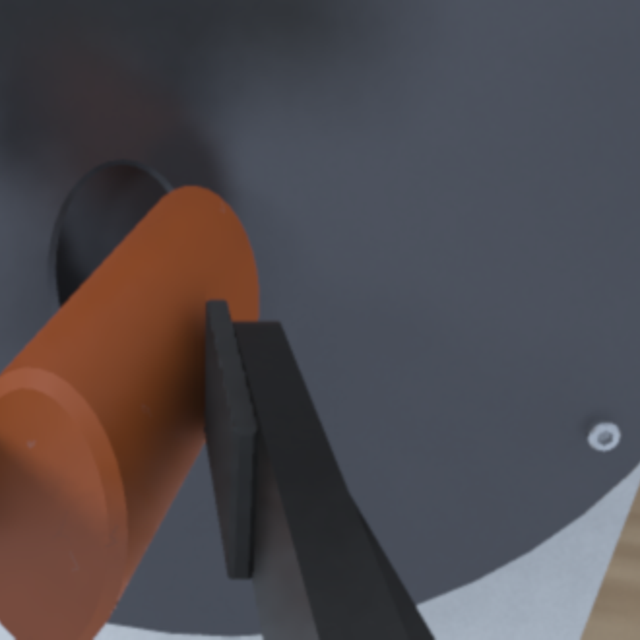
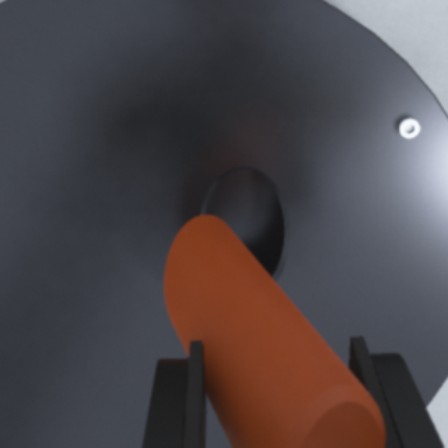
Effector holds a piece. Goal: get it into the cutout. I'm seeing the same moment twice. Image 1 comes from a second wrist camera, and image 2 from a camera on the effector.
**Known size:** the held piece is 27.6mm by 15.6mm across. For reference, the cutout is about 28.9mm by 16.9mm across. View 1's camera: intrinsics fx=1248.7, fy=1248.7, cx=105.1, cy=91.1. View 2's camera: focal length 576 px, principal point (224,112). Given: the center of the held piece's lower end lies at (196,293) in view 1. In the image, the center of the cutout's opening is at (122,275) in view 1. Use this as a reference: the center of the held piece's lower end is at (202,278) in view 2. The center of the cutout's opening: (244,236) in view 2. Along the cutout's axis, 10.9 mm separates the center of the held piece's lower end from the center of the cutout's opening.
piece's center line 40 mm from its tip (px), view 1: (67,477)
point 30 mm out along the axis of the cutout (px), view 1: (128,399)
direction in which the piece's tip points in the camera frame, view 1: [0.35, -0.26, 0.90]
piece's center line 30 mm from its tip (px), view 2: (271,388)
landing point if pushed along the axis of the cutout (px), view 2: (203,248)
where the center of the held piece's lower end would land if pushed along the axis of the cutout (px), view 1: (189,255)

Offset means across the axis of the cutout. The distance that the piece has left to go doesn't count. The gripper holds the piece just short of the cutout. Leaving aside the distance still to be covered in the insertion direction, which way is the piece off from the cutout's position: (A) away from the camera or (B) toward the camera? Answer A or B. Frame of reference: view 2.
A

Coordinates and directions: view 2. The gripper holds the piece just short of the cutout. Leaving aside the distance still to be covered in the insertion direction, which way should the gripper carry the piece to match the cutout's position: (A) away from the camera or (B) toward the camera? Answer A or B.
B

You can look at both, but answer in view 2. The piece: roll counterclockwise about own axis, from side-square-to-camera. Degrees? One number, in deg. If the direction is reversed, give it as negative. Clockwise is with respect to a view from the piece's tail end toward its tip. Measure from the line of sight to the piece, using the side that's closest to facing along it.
-25

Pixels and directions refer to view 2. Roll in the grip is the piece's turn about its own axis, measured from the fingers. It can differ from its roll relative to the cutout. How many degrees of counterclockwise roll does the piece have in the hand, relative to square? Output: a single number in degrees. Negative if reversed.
0

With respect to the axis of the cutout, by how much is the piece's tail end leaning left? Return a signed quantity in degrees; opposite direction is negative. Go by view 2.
-21

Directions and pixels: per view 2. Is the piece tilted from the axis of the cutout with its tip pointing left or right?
left

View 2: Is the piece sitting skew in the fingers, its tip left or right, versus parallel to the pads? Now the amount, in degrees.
left, 21°

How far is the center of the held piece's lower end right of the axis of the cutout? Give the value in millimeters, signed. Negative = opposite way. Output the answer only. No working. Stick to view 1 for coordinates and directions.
9
